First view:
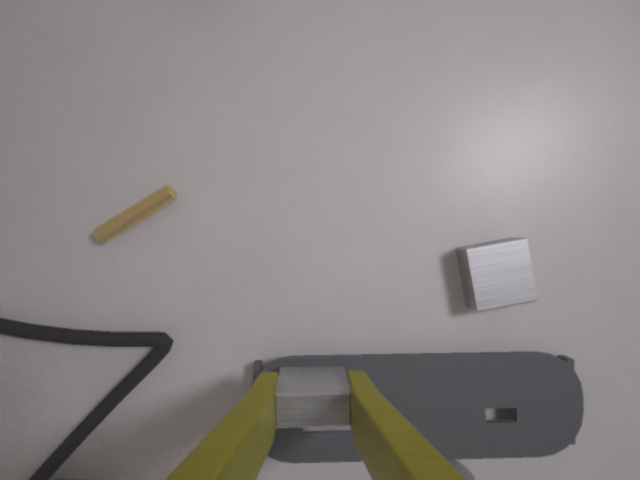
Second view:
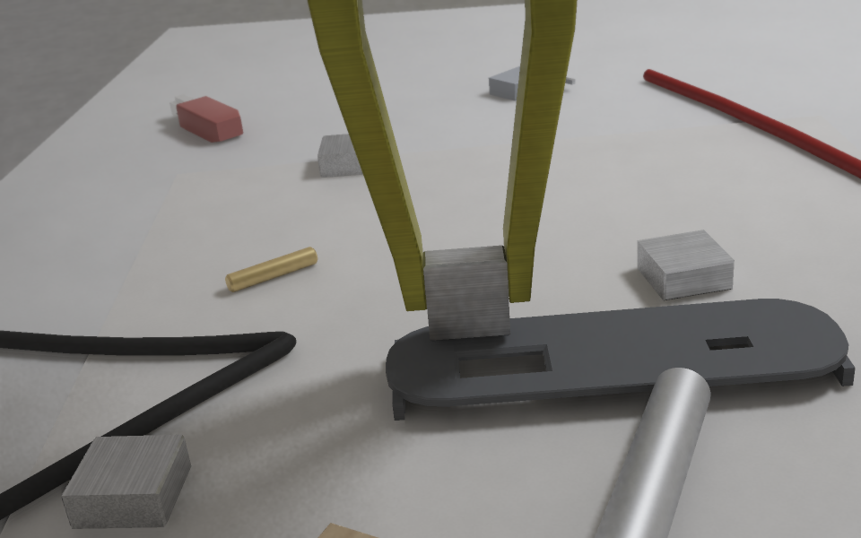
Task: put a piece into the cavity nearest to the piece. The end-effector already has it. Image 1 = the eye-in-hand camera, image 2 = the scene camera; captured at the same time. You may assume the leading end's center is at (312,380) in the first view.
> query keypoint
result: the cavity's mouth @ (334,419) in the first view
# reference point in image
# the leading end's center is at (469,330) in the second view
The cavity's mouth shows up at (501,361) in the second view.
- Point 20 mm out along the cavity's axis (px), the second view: (498,300)
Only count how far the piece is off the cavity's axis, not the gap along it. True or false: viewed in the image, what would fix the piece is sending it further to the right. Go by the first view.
True
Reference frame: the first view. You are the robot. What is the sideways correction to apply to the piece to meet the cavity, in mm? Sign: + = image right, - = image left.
+7.3 mm
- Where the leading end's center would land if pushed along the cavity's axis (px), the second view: (469,335)
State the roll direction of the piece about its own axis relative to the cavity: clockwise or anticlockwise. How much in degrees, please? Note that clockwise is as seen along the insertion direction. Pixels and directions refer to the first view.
0°
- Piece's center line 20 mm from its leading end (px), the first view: (312,403)
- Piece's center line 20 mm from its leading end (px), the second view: (465,270)
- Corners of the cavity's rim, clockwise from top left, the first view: (302,404), (366,403), (366,433), (302,434)
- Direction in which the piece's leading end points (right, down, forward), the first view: [-0.03, 0.01, 1.00]
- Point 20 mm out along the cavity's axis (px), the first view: (338,449)
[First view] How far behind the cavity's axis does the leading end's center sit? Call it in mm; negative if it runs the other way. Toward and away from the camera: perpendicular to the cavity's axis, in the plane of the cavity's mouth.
-16.1
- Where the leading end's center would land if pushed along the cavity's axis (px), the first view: (312,378)
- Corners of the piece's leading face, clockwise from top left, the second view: (431,325), (505,319), (508,335), (432,341)
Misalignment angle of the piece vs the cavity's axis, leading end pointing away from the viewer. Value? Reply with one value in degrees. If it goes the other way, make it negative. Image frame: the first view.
0
